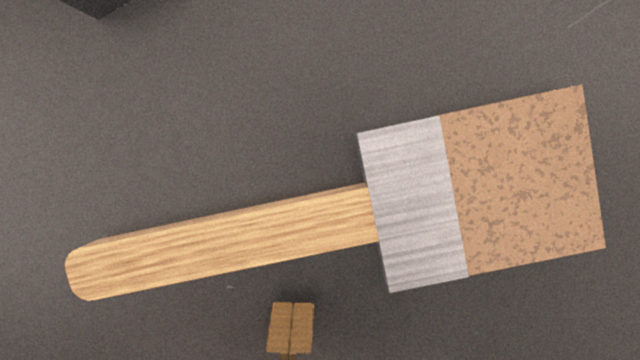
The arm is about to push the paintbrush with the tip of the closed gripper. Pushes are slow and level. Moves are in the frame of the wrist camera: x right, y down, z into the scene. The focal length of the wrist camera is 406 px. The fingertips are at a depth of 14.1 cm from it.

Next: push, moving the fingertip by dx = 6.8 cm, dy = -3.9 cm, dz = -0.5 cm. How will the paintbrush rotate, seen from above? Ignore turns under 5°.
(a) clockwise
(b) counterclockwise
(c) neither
b
